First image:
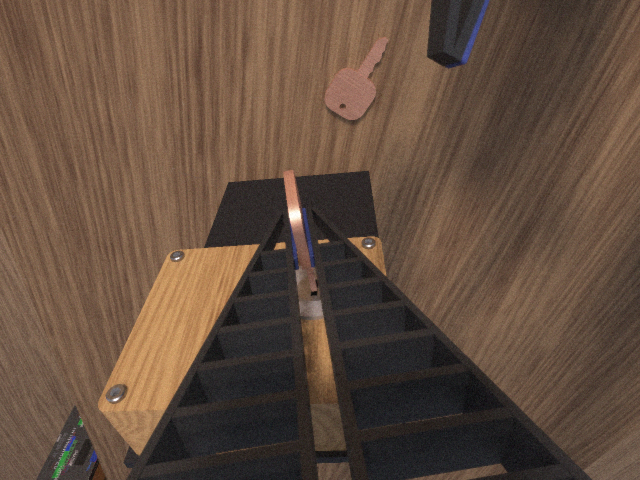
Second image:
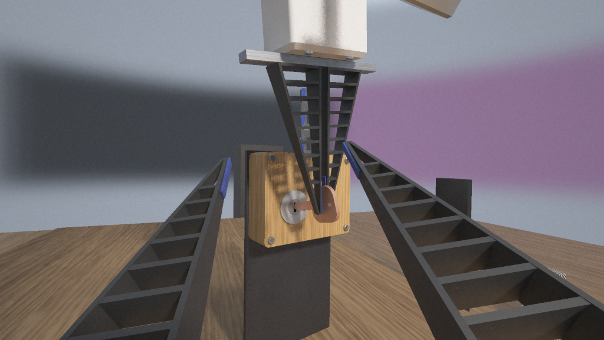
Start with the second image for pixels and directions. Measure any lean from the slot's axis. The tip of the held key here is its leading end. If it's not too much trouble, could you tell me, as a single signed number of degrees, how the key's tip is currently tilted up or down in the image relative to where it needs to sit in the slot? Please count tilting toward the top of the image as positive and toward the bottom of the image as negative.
-10°
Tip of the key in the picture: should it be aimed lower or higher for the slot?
higher
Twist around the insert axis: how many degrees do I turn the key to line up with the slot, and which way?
8°, clockwise
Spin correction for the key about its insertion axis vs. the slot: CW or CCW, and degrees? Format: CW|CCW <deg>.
CW 8
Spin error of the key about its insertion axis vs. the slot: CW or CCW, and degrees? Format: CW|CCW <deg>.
CCW 8
